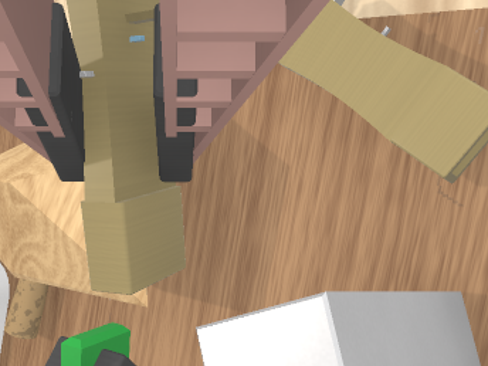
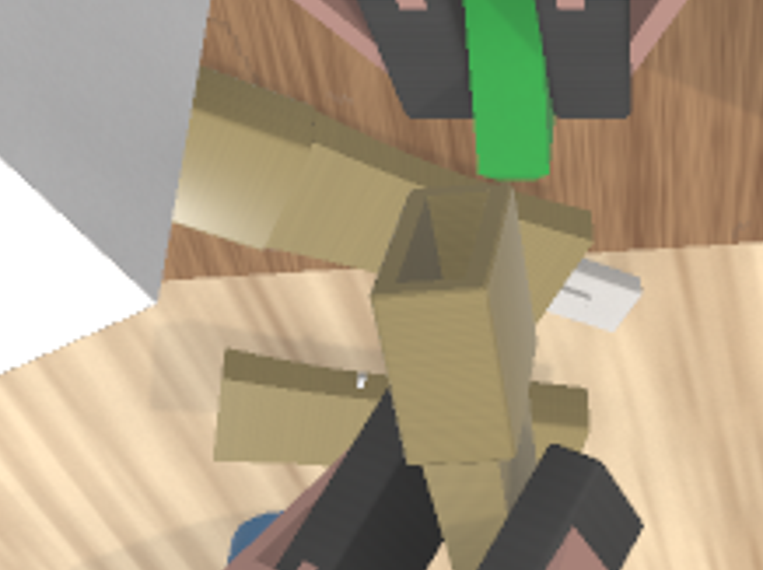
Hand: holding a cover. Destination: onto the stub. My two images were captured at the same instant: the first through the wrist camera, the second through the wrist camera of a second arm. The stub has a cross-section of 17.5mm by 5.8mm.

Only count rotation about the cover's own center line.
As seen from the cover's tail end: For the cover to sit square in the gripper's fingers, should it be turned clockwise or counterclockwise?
counterclockwise

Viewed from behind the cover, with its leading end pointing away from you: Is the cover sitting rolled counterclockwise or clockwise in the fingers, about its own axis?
clockwise

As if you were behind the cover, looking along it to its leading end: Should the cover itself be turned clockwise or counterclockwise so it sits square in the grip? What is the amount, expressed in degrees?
31 deg counterclockwise

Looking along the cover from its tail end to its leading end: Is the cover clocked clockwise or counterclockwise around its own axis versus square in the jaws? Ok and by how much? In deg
31 deg clockwise
